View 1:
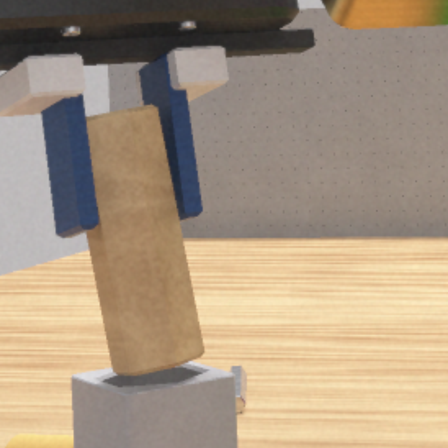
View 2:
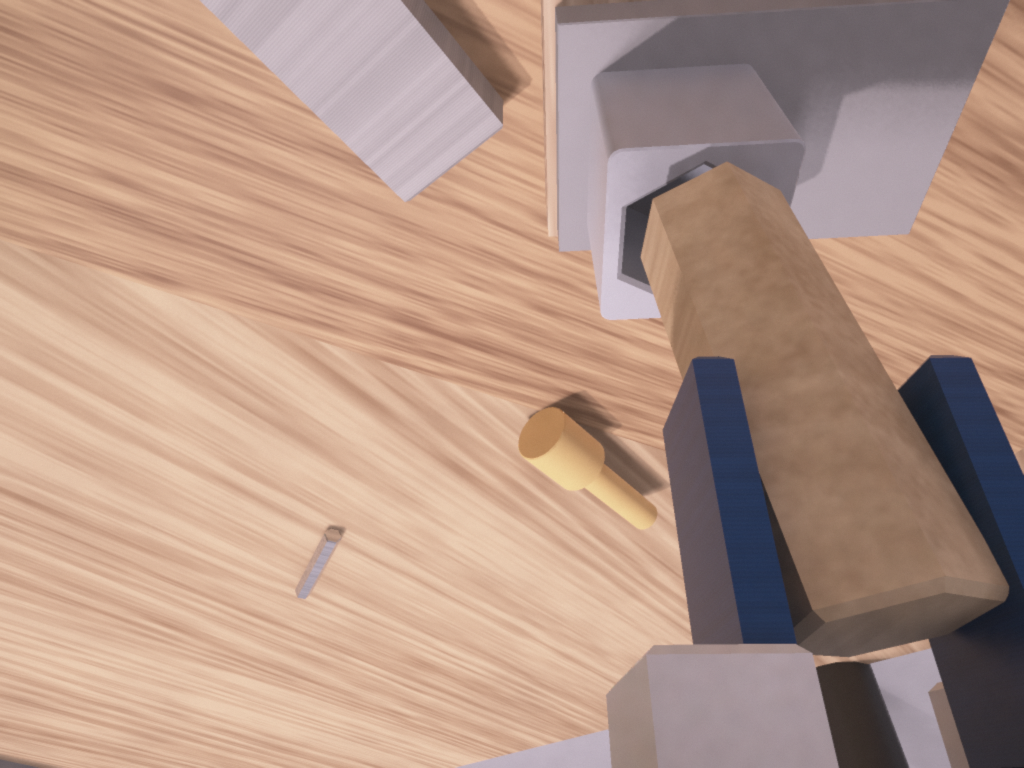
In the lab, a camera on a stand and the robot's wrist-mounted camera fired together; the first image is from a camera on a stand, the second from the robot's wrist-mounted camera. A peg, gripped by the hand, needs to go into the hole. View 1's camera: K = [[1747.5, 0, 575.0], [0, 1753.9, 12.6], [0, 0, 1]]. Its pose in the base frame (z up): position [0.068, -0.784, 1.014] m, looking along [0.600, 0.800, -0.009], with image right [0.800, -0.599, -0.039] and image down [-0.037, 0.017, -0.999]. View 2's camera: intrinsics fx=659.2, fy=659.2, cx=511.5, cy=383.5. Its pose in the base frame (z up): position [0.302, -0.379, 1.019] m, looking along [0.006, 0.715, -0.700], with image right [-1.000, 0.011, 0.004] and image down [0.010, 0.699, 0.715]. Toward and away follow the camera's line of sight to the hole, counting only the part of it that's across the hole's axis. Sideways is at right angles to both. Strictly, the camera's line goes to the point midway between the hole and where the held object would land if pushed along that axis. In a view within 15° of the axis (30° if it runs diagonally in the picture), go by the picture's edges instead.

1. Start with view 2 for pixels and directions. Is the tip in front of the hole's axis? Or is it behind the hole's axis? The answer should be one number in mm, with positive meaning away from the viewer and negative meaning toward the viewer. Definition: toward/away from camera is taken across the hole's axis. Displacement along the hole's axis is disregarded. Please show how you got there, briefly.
View 2: tip at [706, 220], hole at [693, 240]
View 1: tip at [159, 365], hole at [152, 374]
Let g be the gap along the axis, d the offset away from view 2's camera, and s the offset to the right in view 2
s ≈ 3.3 mm
In view 2 it looks -2.5 mm out along the axis: 0.59 g + 0.81 d - 0.02 s = -2.5
In view 1 it looks 2.2 mm out along the axis: 0.98 g + 0.13 d - 0.15 s = 2.2
Solving: g = 3.5 mm, d = -5.5 mm
Answer: -5.5
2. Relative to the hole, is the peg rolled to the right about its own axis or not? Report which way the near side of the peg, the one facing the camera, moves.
yes
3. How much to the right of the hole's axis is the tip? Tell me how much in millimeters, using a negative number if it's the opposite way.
3.3
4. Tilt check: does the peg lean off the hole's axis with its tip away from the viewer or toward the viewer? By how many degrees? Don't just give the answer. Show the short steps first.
If it were straight, the peg would be seen about 35° from end-on
It's seen about 44° from end-on
Its tail end leans 44 - 35 = 9° away from the viewer, so its tip points toward the viewer
Answer: 9° toward
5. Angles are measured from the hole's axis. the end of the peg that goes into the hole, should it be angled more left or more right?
right
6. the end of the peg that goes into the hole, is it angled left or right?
left
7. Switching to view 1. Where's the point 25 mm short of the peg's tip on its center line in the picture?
[142, 279]
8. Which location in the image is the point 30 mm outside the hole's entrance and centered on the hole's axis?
[148, 269]
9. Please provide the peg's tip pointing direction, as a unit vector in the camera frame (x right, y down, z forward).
[0.20, 0.98, -0.02]
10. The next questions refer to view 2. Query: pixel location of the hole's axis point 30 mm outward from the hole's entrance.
[729, 346]
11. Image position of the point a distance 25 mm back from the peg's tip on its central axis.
[751, 321]
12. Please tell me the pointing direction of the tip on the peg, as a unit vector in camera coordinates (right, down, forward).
[-0.11, -0.79, 0.60]
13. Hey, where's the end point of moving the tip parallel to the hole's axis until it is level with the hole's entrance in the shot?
[702, 210]
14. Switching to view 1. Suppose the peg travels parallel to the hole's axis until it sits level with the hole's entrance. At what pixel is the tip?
[160, 378]
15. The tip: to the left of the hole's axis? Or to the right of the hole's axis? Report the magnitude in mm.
2.2 mm right
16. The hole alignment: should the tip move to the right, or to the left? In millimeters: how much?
2.2 mm left
